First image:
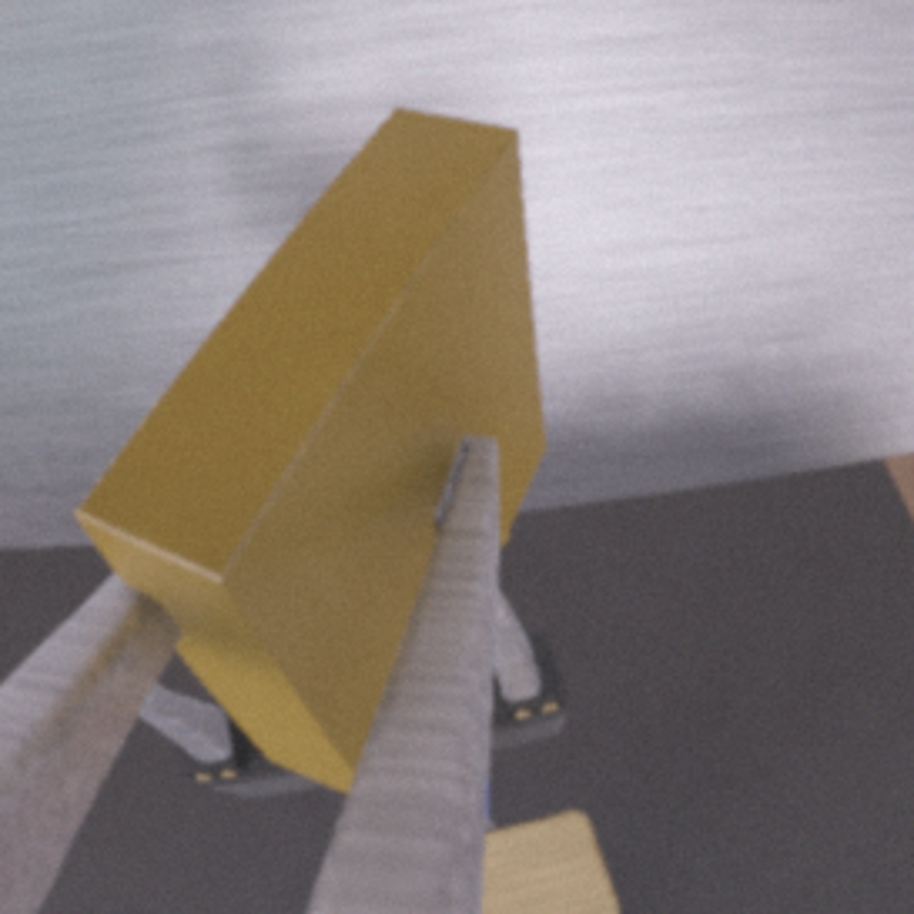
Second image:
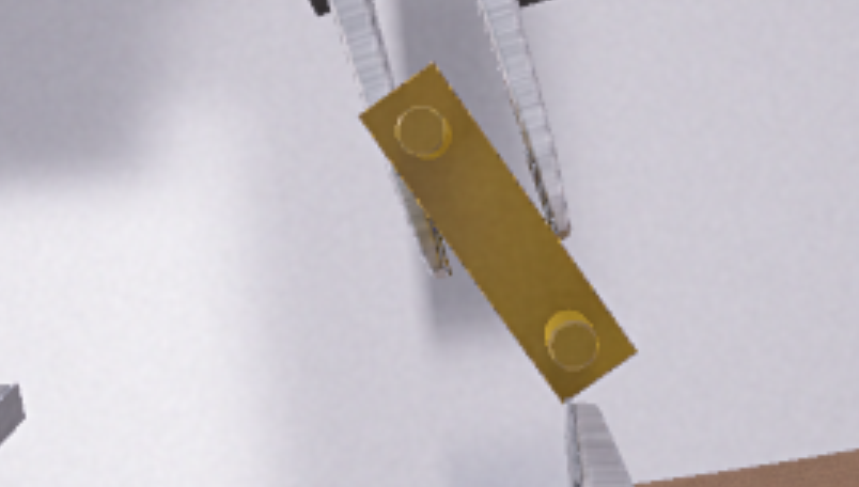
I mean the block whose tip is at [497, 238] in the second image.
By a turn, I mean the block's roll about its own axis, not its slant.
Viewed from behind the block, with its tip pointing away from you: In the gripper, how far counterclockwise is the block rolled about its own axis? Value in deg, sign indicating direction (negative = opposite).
-18
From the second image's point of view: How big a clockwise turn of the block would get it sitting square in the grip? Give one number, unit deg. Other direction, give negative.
18
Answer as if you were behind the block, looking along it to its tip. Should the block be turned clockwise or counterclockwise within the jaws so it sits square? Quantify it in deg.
counterclockwise, 18°
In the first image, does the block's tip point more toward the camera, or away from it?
away
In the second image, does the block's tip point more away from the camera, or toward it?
toward
